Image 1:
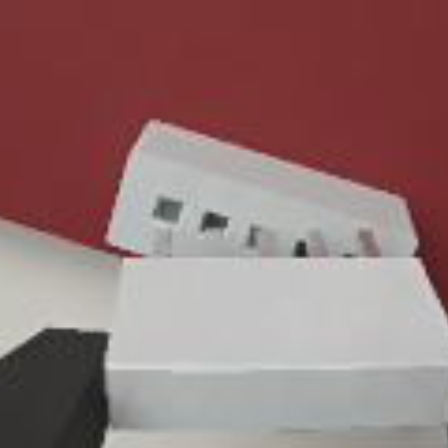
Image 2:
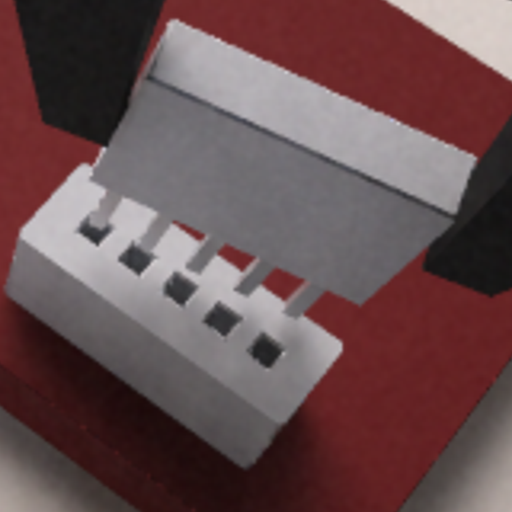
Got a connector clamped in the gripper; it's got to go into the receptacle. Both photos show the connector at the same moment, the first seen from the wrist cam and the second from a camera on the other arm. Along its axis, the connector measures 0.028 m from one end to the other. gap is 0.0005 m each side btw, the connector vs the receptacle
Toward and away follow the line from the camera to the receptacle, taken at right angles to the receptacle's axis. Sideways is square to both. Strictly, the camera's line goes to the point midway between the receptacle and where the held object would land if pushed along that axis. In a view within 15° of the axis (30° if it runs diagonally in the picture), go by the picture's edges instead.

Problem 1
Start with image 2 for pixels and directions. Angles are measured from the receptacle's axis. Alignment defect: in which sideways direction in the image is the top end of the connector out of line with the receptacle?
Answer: Right
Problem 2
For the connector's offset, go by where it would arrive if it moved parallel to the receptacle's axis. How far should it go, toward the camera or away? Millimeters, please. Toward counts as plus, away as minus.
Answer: +1.6 mm
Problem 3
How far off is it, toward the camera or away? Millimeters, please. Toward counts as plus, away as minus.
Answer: -1.6 mm
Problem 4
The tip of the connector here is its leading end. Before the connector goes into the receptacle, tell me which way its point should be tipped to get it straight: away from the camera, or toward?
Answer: Toward
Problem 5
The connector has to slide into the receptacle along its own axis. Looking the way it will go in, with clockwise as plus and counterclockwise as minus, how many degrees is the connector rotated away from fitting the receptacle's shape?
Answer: -16°
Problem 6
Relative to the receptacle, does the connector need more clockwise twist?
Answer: Yes.
